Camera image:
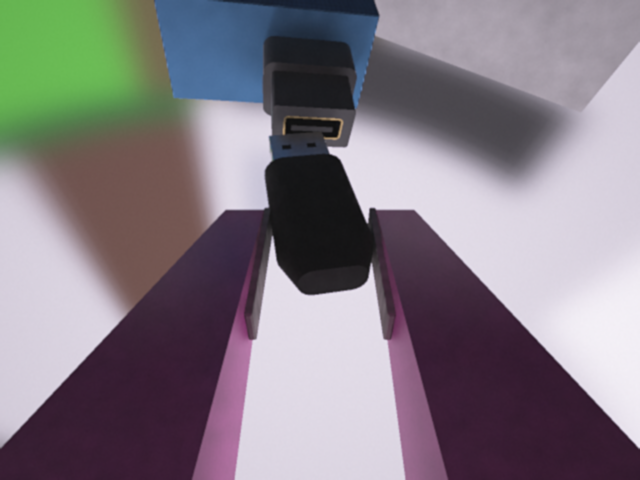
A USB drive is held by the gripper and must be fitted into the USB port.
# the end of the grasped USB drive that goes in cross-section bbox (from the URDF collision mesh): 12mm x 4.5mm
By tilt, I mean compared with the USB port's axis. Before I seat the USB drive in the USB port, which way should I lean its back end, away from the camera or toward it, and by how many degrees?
Away from the camera, by 11 degrees.
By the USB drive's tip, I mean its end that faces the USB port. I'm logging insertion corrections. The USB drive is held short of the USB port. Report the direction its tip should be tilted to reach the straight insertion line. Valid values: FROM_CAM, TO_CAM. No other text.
TO_CAM
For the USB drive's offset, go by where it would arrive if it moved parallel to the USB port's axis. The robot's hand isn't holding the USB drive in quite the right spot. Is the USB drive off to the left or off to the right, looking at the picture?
It's off to the left.
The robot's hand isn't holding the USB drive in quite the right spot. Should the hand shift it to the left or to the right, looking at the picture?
It should shift it to the right.
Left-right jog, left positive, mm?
-4.2 mm
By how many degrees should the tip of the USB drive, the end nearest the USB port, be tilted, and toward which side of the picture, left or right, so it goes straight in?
6° to the right
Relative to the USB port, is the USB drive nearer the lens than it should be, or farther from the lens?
Farther
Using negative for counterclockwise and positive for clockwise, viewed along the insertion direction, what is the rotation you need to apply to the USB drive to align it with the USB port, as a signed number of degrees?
+5°
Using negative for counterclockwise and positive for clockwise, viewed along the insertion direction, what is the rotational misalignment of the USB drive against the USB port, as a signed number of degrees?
-5°
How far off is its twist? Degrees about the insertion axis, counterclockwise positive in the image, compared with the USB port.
+5
